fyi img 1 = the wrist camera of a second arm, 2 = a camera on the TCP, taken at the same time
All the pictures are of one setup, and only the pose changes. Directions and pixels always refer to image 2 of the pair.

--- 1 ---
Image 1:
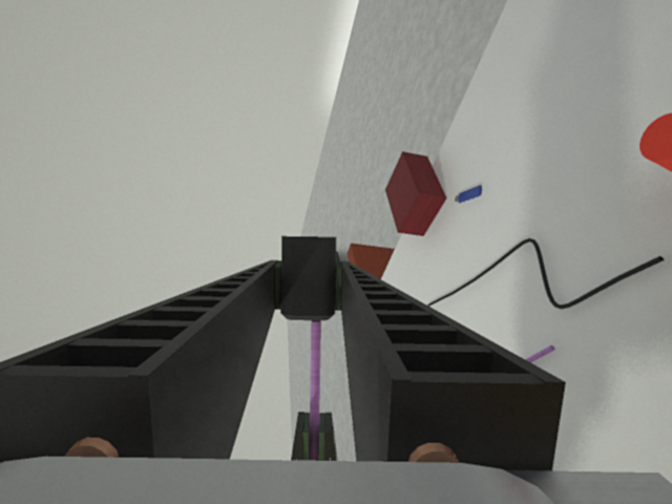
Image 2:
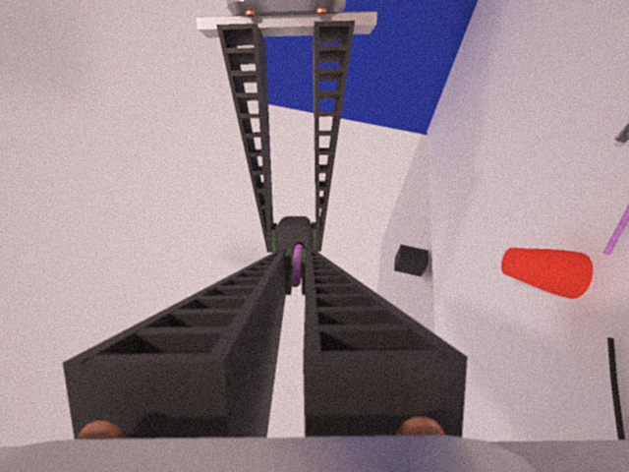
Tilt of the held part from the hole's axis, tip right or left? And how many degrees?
0°
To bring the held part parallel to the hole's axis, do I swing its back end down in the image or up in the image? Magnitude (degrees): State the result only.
0°
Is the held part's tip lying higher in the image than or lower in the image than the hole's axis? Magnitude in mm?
0 mm

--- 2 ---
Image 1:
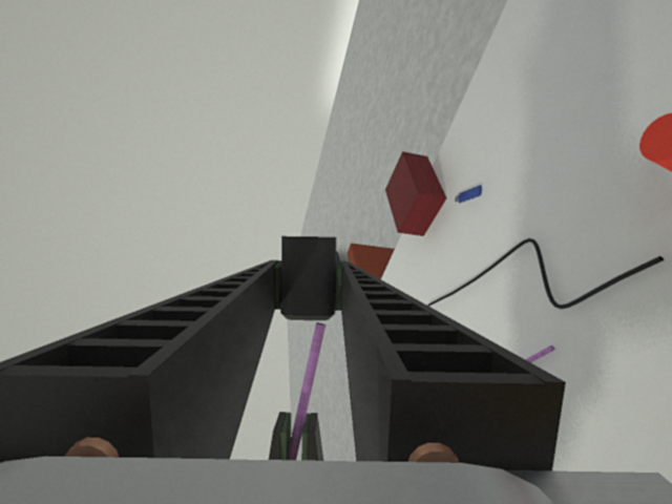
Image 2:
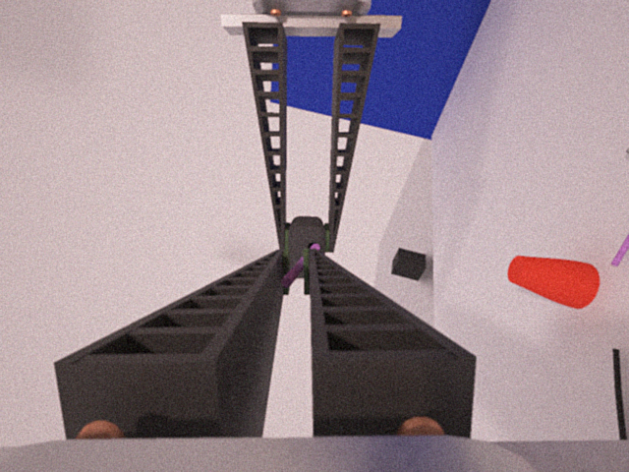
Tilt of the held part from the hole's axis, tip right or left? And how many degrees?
Right, 11°
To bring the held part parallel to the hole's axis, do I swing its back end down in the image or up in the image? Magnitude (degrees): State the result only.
Up, 1°
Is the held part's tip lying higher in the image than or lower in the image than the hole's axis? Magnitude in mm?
Higher, 1 mm

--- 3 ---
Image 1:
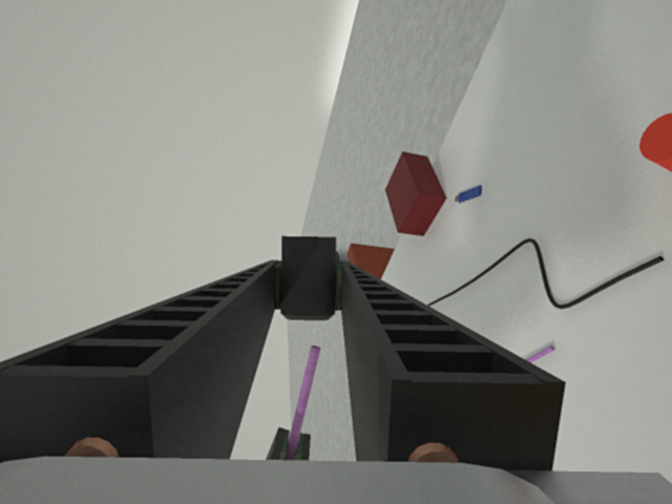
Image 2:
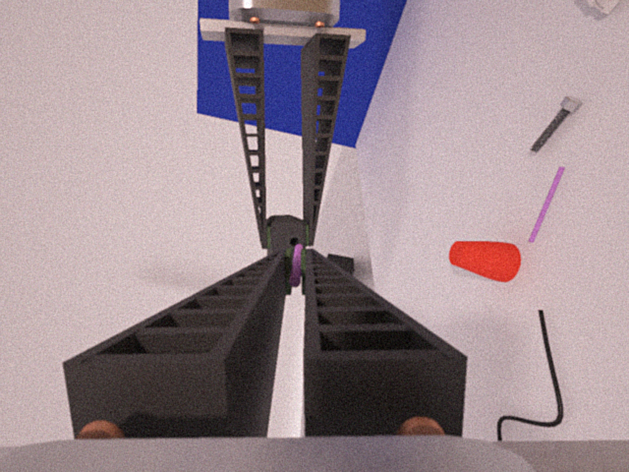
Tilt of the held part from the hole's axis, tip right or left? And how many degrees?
Right, 12°
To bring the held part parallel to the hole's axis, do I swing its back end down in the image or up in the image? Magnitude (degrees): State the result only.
Up, 2°
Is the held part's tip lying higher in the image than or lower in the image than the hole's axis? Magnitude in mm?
Lower, 1 mm

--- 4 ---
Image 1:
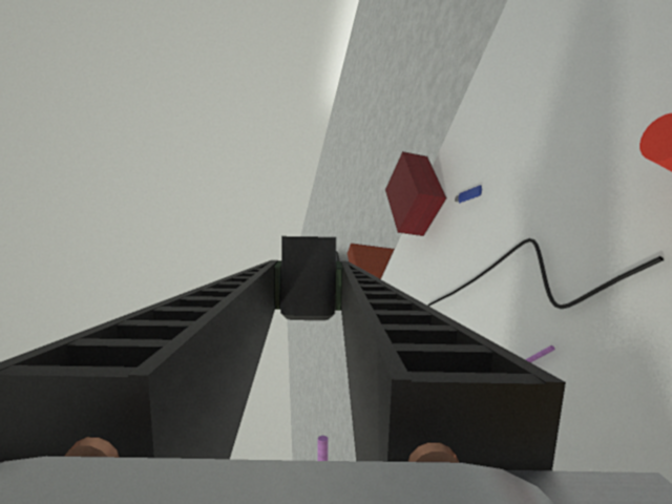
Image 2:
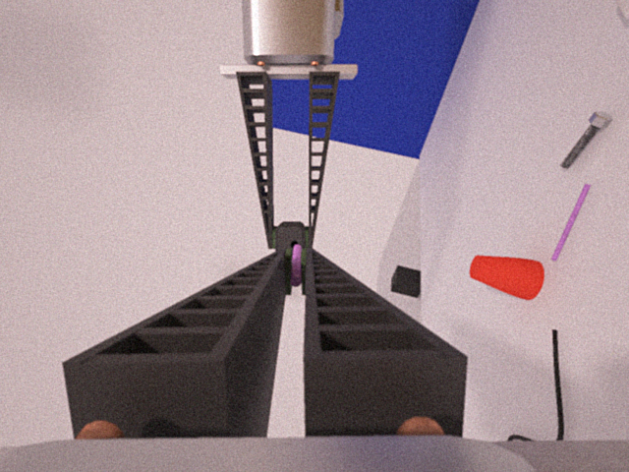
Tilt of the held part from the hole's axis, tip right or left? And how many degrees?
Left, 1°
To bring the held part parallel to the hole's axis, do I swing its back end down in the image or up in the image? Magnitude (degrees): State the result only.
Up, 3°
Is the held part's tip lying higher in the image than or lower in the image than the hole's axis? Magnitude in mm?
Higher, 5 mm

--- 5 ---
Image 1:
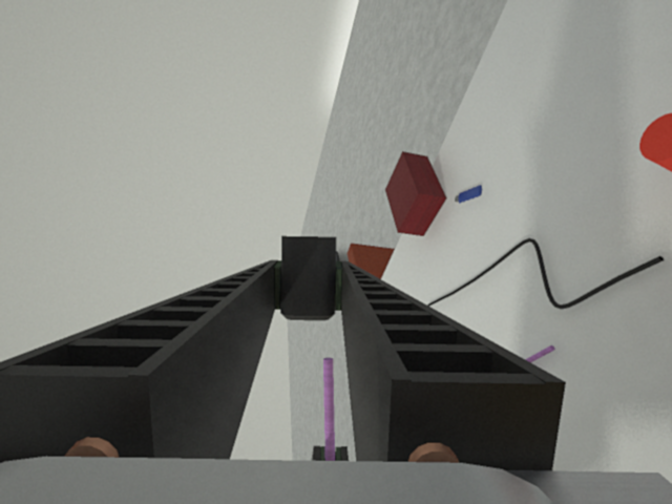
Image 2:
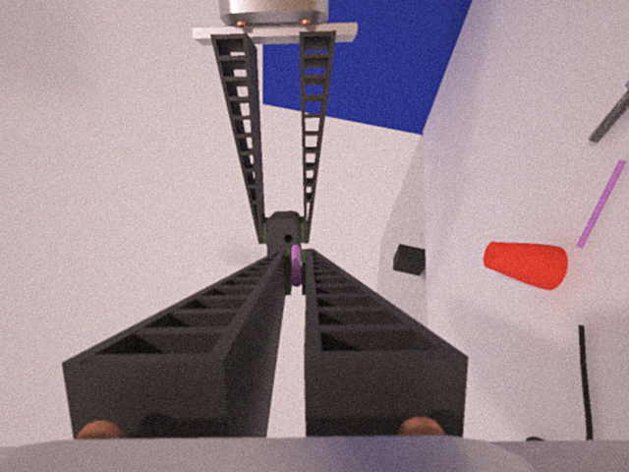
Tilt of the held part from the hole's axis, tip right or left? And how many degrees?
Left, 2°
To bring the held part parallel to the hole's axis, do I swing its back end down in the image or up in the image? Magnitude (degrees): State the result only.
0°
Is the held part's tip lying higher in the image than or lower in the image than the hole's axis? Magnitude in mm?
Lower, 2 mm
